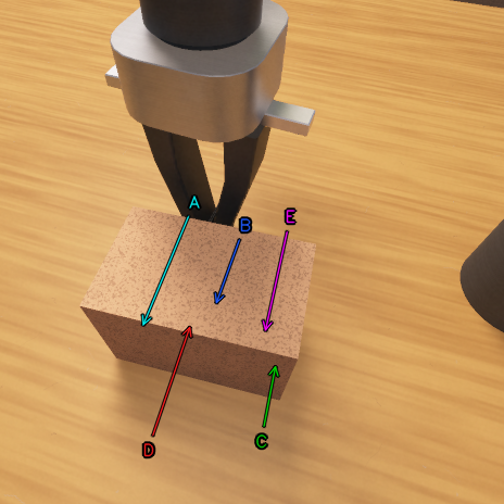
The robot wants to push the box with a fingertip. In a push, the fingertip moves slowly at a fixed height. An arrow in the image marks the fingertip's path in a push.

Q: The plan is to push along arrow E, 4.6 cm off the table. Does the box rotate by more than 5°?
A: Yes.
